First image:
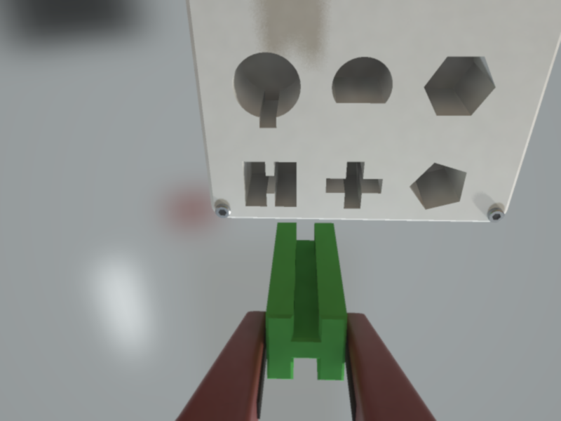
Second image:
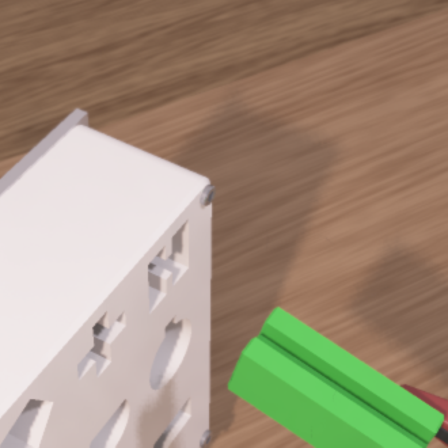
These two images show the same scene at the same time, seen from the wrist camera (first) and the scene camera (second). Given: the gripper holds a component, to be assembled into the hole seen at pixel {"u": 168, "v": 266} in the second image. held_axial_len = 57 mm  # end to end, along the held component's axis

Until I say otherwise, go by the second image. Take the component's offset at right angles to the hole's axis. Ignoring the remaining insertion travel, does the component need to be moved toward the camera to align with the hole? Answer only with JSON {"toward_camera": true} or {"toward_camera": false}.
{"toward_camera": false}
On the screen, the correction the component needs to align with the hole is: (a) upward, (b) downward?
(a) upward
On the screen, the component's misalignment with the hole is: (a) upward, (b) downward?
(b) downward
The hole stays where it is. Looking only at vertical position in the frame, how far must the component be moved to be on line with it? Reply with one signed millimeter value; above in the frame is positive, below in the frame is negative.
+11.2 mm
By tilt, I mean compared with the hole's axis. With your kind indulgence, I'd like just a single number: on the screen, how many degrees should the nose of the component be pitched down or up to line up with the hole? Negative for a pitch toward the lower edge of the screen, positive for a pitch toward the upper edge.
-8°
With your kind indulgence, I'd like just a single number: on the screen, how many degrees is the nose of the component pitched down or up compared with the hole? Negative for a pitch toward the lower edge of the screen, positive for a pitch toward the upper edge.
+8°
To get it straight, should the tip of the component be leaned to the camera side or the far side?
Lean it 11° to the far side.
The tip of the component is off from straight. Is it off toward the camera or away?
toward
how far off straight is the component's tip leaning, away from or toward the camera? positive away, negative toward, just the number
-11°
